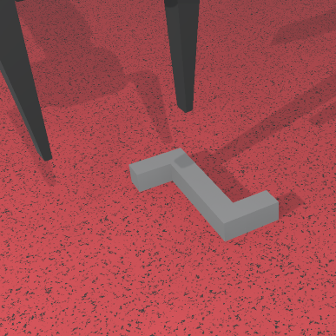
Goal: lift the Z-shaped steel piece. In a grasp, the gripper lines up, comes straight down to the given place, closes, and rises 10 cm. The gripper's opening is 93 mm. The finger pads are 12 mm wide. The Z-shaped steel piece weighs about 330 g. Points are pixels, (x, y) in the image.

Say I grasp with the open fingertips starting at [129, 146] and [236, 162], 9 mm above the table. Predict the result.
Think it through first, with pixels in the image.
Way in: clear.
The fingers overlap it by 7 mm from their tips.
They meet a corner or a slope.
That's too steep for friction to hold.
Answer: It slips out as the fingers close.
